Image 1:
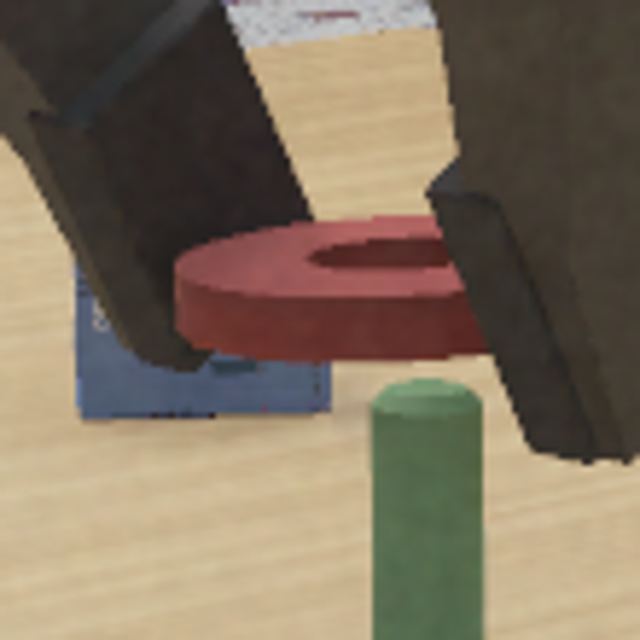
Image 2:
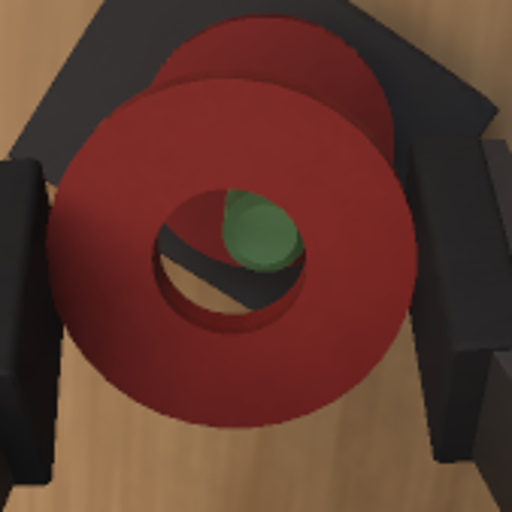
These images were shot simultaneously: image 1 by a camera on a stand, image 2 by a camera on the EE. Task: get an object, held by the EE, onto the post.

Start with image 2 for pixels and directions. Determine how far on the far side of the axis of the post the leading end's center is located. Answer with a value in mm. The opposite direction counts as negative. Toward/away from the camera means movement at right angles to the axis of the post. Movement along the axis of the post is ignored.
-0.5
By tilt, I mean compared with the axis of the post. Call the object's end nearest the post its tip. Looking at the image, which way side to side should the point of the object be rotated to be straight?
Left
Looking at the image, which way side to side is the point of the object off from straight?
Right
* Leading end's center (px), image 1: [401, 318]
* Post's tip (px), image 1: [426, 387]
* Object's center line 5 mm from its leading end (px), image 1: [399, 264]
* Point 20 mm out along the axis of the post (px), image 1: [424, 171]
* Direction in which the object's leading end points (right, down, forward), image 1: [0.05, 0.97, 0.22]
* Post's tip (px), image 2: [265, 234]
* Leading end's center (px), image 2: [232, 245]
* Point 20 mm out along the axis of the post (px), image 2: [265, 294]
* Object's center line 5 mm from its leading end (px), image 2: [229, 260]
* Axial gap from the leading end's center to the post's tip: 5.9 mm
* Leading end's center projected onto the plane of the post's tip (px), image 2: [234, 229]
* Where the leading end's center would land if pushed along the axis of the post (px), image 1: [402, 380]
